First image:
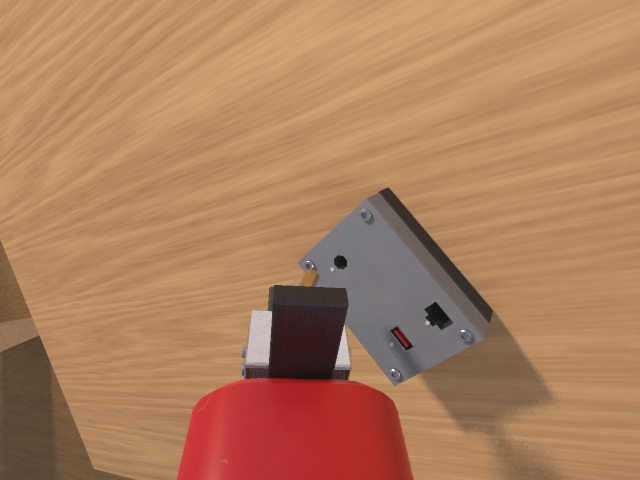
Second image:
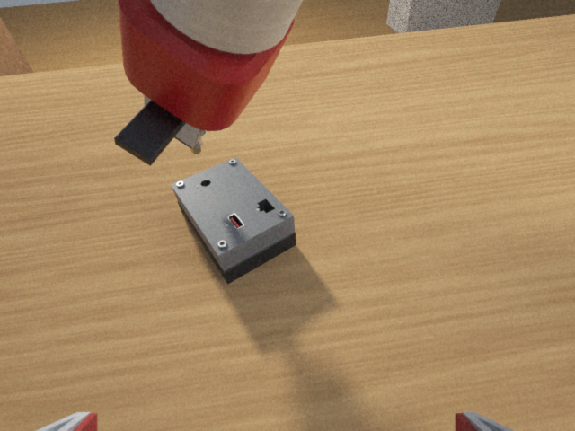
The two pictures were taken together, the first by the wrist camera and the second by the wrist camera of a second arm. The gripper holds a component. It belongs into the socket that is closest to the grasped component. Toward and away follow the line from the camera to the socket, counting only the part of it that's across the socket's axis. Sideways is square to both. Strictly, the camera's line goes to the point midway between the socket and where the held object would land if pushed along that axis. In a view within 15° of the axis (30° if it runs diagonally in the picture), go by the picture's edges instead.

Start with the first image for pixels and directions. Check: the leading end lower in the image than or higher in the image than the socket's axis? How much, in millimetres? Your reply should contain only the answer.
higher, 2.5 mm
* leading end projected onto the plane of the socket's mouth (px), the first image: [339, 257]
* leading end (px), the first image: [312, 275]
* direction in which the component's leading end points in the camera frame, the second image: [-0.10, 0.44, 0.89]
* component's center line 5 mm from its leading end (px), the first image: [309, 282]
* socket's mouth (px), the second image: [205, 183]
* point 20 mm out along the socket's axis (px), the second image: [198, 160]
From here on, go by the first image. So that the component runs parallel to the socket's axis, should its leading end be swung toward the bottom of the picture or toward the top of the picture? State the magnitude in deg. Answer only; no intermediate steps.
down, 19°
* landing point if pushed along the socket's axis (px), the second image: [205, 180]
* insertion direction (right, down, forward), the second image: [0.05, 0.69, 0.72]
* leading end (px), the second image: [196, 150]
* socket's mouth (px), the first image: [340, 262]
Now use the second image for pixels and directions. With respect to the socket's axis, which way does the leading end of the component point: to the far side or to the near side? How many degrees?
far side, 19°
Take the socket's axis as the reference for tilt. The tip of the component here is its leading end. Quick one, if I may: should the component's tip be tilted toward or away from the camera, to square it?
Toward
